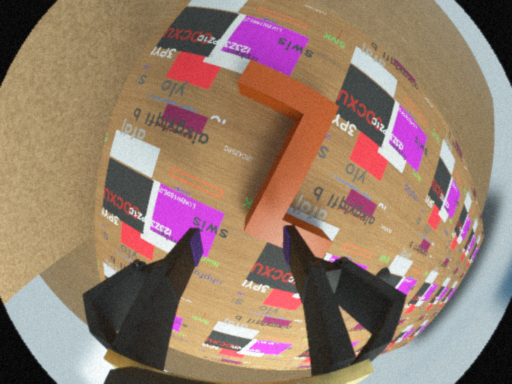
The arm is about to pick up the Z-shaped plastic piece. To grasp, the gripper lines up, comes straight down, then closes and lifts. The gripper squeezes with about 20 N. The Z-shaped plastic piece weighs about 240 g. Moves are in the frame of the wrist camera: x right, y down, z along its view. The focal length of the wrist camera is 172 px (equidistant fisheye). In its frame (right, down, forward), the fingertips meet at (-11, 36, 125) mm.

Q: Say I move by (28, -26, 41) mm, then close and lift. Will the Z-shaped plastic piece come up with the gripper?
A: Yes.
